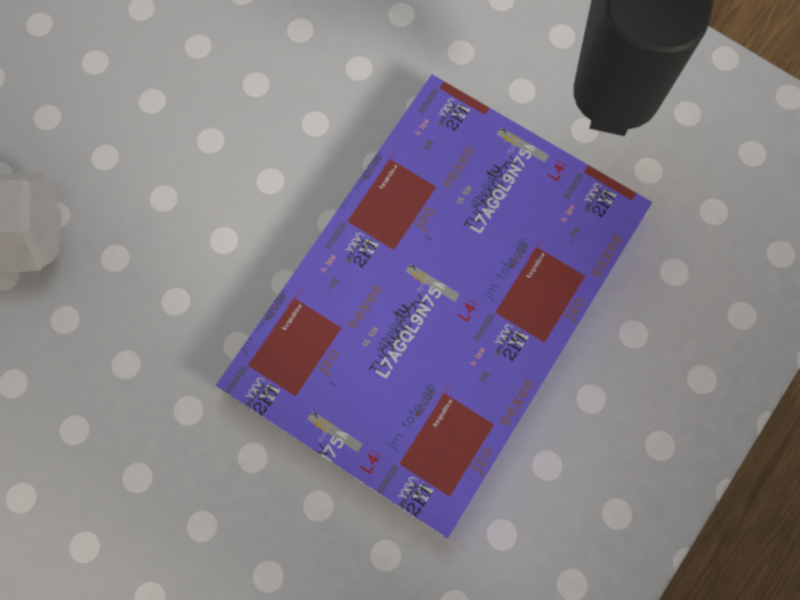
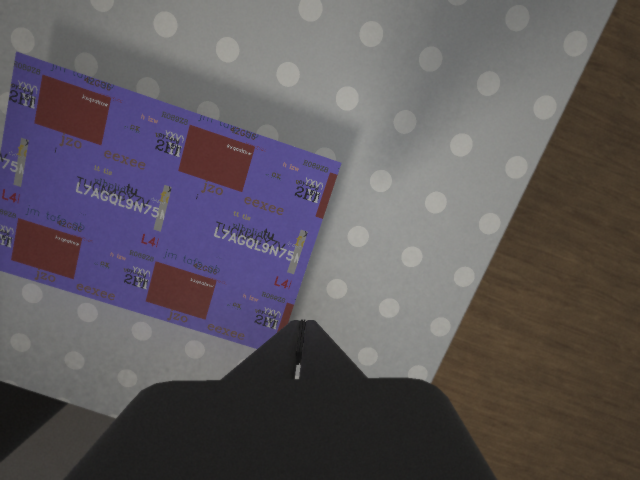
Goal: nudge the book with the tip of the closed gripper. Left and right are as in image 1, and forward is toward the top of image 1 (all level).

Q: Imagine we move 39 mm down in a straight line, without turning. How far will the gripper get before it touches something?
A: All the way
